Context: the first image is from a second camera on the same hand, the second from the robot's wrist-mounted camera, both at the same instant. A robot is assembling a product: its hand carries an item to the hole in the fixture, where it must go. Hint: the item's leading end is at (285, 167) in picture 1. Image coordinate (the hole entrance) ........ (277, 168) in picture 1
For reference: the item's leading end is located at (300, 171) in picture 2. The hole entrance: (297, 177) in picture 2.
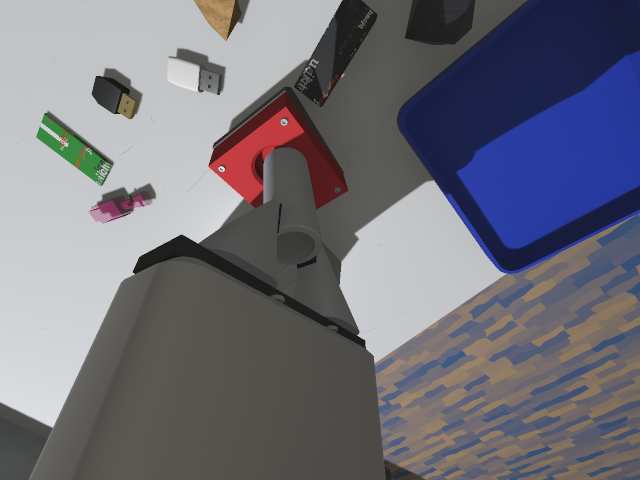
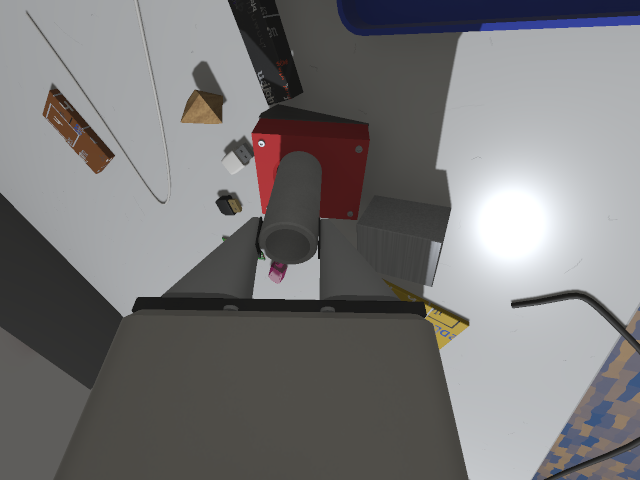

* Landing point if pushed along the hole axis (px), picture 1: (285, 166)
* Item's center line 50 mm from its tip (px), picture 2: (291, 223)

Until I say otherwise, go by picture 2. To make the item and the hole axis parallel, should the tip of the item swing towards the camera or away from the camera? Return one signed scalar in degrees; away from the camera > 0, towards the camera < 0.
-1
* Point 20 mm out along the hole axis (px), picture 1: (277, 187)
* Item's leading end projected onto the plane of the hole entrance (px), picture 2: (300, 170)
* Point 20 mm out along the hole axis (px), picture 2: (292, 195)

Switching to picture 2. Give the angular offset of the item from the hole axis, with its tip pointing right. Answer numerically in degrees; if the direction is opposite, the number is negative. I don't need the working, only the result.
-2

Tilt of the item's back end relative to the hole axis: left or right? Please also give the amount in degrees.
Right, 2°

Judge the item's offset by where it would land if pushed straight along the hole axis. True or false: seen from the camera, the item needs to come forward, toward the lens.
False

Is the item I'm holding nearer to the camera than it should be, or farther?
It's nearer than it should be.
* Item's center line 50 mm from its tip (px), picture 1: (291, 223)
